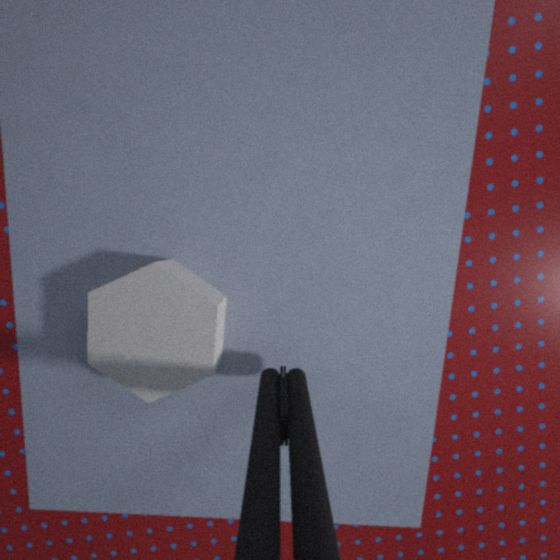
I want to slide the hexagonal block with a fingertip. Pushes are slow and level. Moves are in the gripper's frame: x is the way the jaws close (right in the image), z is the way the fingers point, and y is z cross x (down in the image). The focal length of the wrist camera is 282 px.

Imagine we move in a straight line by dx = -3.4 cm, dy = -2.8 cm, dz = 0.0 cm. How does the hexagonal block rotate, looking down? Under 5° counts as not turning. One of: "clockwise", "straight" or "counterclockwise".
counterclockwise

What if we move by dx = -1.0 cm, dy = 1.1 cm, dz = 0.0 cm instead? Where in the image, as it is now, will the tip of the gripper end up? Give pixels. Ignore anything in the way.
(260, 402)
